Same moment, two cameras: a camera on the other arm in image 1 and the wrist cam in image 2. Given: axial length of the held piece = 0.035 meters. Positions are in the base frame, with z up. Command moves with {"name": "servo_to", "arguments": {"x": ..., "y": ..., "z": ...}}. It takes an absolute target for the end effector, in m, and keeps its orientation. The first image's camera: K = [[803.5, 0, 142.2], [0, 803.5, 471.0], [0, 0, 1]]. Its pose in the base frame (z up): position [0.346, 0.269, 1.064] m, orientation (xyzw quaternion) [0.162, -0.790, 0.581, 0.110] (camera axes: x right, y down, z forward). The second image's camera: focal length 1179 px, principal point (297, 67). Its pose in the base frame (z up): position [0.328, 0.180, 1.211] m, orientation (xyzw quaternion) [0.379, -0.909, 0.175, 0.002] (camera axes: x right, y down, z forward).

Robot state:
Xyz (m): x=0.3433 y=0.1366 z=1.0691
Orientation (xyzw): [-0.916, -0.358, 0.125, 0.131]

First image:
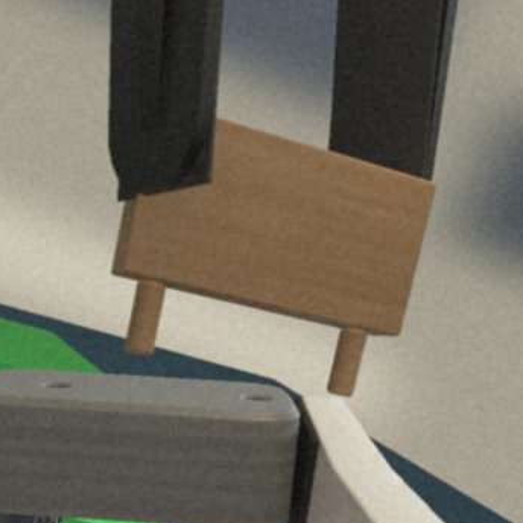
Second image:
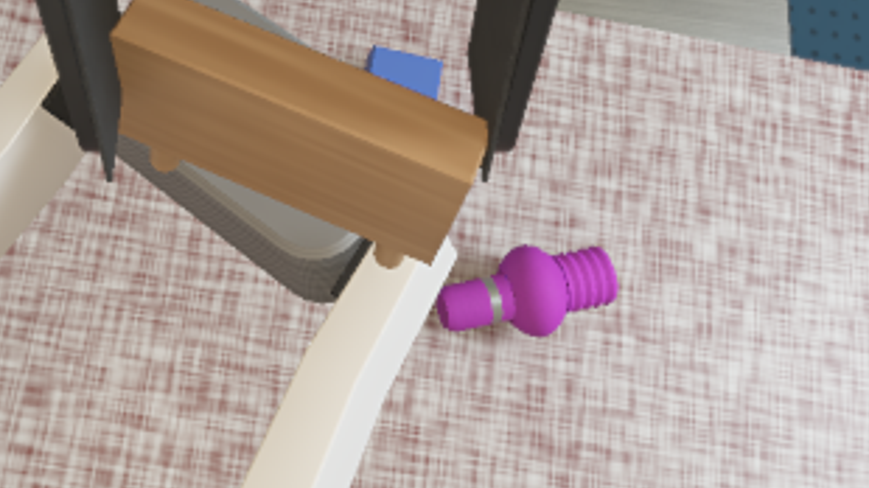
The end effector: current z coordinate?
1.0691 m
